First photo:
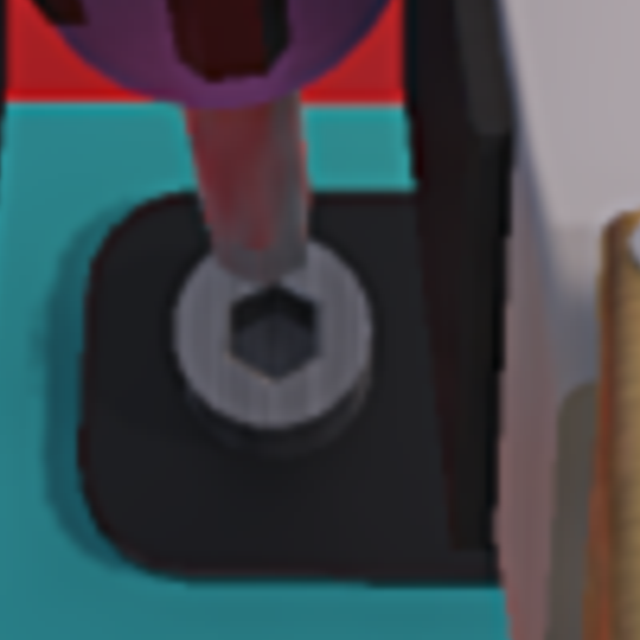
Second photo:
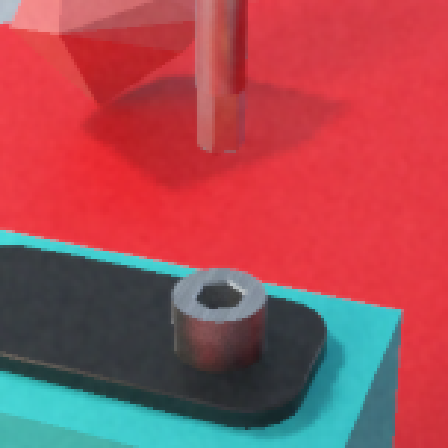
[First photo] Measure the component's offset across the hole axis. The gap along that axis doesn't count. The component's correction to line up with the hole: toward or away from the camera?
Away
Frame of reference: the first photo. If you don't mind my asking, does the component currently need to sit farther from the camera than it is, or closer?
farther
